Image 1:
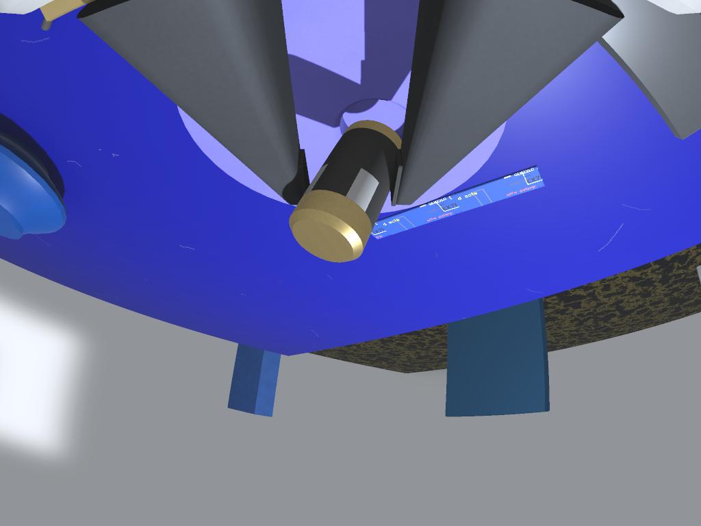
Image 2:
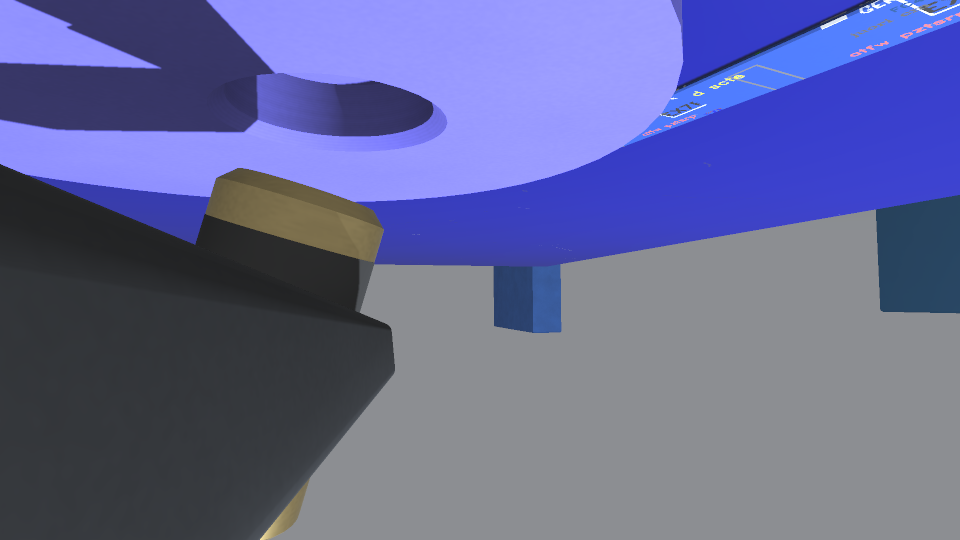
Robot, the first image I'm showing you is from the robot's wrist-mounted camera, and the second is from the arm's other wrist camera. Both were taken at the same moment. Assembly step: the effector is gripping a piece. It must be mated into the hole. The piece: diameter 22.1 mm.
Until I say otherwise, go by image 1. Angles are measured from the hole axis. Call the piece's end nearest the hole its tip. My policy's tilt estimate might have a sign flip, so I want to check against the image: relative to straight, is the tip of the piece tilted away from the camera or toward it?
The tip is tilted away from the camera.

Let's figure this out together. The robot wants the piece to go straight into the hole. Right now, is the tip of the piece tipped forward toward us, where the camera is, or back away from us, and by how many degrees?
Back away from us, 5 degrees.

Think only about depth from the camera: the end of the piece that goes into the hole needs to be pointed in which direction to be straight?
Toward the camera

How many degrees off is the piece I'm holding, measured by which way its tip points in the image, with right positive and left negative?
16°

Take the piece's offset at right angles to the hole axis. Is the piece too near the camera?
Yes
